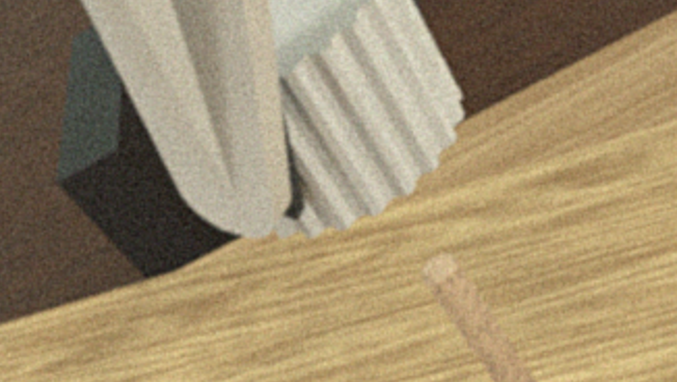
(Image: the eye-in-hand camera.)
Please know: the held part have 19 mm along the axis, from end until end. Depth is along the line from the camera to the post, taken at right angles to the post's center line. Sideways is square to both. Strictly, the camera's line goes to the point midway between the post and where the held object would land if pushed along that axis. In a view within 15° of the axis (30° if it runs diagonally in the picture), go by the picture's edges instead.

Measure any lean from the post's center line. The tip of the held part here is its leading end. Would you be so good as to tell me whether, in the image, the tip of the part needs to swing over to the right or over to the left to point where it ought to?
It needs to swing 2° over to the right.

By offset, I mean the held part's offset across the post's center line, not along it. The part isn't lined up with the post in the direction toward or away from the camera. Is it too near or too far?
Too near

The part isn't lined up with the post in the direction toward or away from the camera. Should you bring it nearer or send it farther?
Farther

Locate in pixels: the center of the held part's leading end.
(352,151)

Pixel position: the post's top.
(437,266)

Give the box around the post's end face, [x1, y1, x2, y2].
[420, 251, 455, 281]

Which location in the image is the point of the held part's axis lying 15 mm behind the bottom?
(288,48)

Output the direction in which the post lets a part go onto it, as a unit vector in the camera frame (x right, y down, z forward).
[0.41, 0.58, 0.70]

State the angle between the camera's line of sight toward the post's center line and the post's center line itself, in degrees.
53°

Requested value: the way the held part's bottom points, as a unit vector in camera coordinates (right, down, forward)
[0.38, 0.61, 0.70]

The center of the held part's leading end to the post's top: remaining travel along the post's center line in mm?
27.6 mm

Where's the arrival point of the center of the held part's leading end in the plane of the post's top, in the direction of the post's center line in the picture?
(454,300)

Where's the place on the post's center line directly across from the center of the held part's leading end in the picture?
(338,119)

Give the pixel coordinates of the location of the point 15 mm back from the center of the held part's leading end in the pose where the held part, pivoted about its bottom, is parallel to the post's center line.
(285,52)
